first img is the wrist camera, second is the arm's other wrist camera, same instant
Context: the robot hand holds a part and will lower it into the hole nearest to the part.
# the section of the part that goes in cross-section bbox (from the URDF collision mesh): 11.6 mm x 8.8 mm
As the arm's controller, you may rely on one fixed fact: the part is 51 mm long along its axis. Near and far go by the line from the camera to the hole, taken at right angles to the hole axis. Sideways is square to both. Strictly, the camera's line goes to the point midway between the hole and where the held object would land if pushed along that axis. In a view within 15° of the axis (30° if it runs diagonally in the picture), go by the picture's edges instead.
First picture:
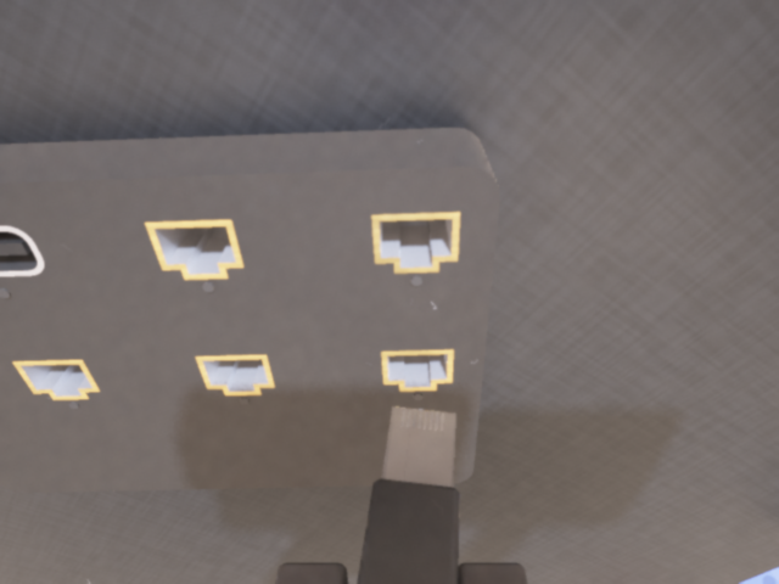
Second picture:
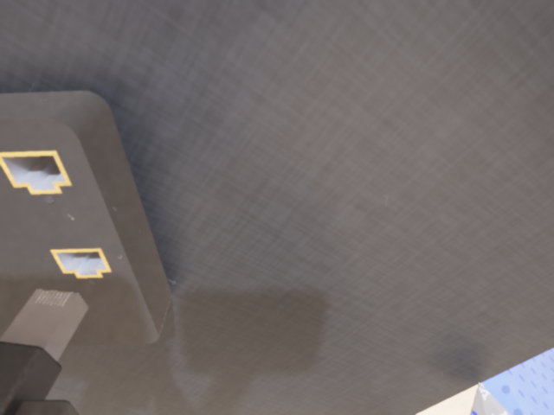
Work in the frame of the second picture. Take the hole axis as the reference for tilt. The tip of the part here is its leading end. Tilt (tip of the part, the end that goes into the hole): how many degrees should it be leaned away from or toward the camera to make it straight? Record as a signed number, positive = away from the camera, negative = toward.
10°

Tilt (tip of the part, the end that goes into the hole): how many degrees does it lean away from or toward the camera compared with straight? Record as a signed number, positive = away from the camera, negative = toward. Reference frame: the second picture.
-10°

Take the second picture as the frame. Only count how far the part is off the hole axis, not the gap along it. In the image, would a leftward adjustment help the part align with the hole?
Yes

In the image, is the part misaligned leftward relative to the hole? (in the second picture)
No

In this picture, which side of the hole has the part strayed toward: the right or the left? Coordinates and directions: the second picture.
It has strayed toward the right.
